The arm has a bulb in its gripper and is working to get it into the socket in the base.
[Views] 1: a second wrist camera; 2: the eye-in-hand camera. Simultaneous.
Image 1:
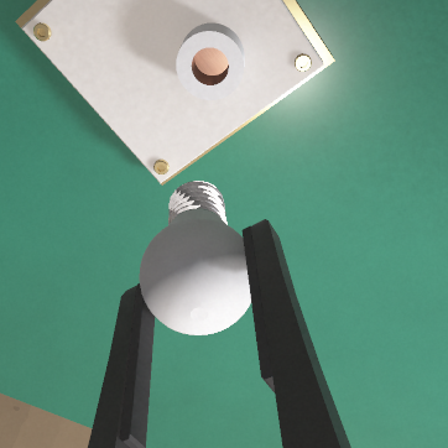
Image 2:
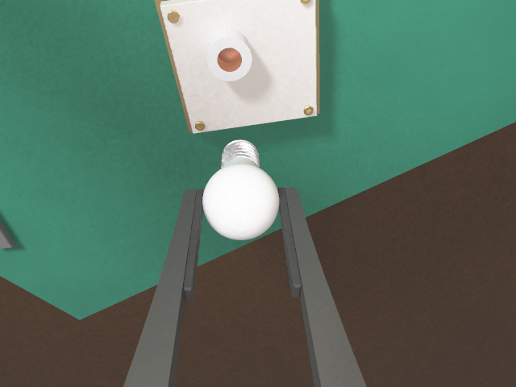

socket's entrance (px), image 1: [210, 66]
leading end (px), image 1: [197, 204]
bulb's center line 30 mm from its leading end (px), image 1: [198, 293]
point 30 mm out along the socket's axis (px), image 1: [204, 94]
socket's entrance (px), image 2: [229, 60]
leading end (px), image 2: [240, 154]
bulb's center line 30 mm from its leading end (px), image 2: [241, 212]
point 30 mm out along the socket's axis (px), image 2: [232, 86]
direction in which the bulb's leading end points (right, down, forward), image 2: [-0.05, -0.59, 0.81]
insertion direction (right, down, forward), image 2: [-0.09, -0.66, 0.75]
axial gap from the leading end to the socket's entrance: 90.4 mm
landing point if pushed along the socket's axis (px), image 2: [229, 49]
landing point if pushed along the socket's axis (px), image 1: [217, 81]

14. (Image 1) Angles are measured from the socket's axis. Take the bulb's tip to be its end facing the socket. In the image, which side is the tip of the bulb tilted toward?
Left

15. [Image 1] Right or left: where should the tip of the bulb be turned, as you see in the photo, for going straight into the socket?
right

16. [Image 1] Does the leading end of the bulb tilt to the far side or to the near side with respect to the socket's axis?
near side

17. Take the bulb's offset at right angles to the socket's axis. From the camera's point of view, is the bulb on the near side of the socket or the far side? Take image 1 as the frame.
The far side.

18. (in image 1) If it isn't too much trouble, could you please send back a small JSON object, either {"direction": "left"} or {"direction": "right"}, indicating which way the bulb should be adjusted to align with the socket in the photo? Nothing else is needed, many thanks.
{"direction": "left"}

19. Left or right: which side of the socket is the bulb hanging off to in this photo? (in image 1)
right

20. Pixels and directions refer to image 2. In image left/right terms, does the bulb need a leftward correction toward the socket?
Yes

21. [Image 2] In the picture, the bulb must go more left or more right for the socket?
More left
